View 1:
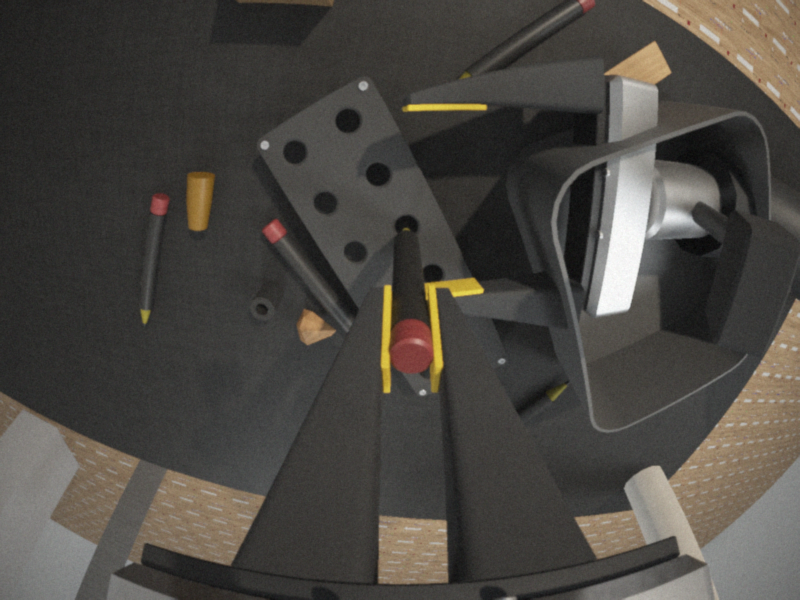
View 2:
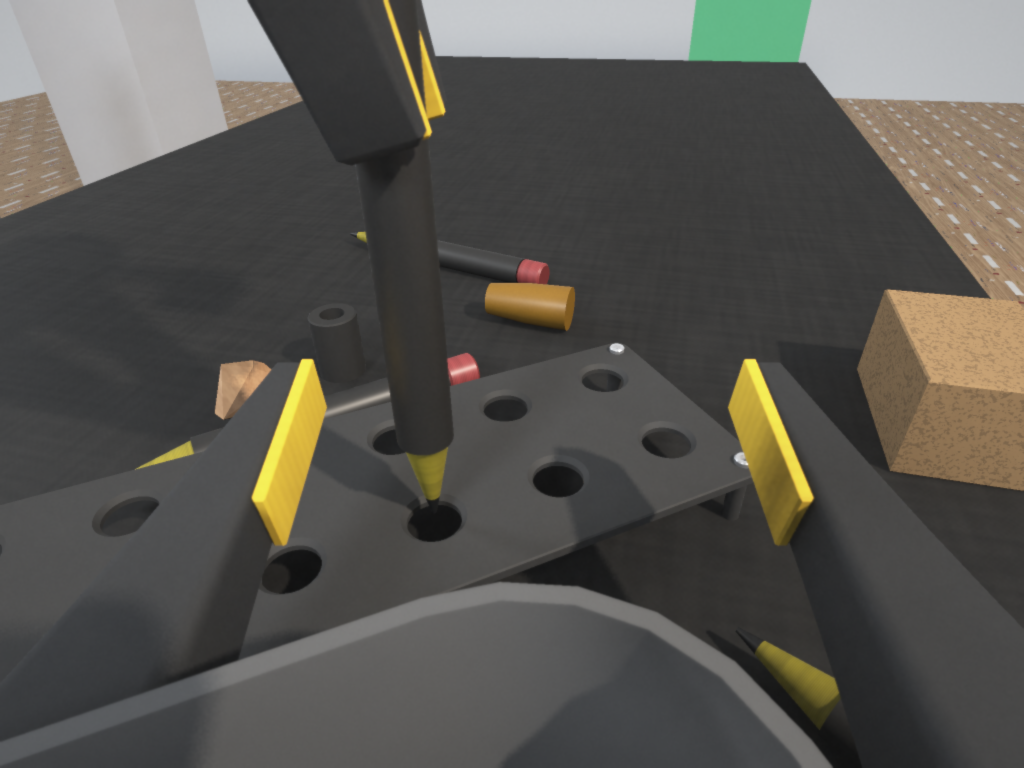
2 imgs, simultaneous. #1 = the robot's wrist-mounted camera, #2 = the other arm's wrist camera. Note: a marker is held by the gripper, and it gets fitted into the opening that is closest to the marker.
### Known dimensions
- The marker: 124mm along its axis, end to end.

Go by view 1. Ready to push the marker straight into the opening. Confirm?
Yes. It's lined up and straight, so slide it straight in.
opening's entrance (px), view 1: [406, 227]
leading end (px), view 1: [405, 227]
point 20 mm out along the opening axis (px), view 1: [407, 238]
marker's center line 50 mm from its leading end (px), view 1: [407, 260]
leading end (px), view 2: [434, 511]
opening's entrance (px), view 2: [434, 516]
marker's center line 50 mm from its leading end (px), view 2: [414, 343]
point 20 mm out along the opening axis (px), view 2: [426, 457]
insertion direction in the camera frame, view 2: [0.02, 0.82, 0.57]
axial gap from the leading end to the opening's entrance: 1.5 mm
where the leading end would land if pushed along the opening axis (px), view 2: [434, 515]
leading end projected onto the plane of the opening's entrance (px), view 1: [405, 227]
